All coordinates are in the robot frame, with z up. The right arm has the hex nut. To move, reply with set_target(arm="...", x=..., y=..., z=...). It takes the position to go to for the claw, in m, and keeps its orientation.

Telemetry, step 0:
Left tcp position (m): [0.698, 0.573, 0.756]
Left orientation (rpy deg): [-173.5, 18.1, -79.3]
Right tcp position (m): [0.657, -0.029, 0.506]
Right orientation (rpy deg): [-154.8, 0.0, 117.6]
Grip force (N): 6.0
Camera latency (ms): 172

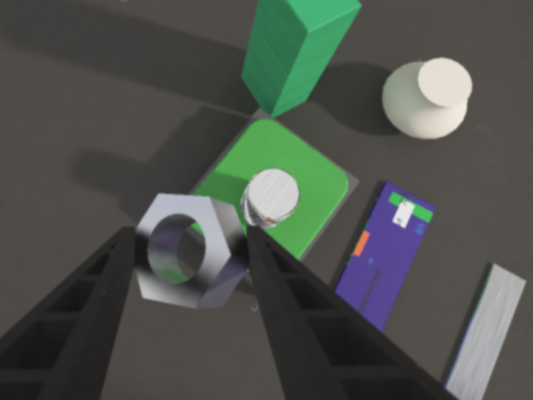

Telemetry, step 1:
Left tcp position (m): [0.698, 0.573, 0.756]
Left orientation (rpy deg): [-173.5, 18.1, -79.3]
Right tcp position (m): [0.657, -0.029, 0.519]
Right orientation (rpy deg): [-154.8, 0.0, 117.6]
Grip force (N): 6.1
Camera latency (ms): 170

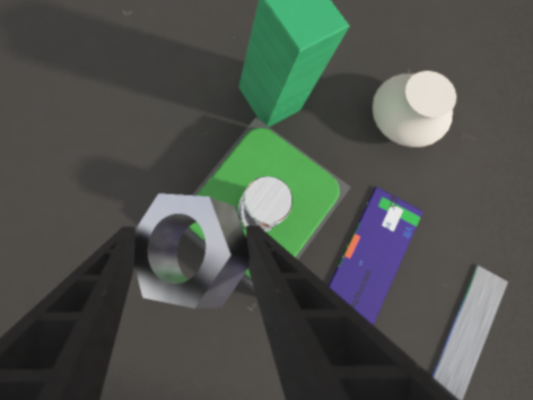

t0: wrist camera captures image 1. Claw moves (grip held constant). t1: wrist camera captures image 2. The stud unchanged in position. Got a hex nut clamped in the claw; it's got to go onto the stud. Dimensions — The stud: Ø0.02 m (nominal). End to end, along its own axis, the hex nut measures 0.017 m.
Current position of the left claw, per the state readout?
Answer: [0.698, 0.573, 0.756]

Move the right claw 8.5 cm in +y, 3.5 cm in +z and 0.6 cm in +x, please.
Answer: set_target(arm="right", x=0.663, y=0.056, z=0.554)
